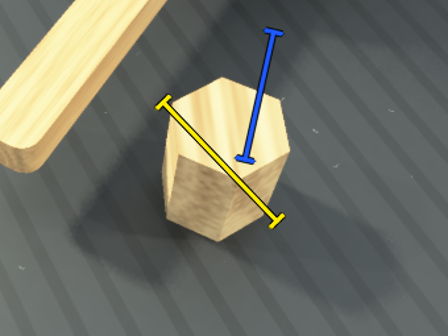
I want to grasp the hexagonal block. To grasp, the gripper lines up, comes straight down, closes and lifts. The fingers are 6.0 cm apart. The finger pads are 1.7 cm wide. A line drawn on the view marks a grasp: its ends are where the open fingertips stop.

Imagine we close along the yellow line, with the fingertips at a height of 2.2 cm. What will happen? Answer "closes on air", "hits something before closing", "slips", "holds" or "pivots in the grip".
holds
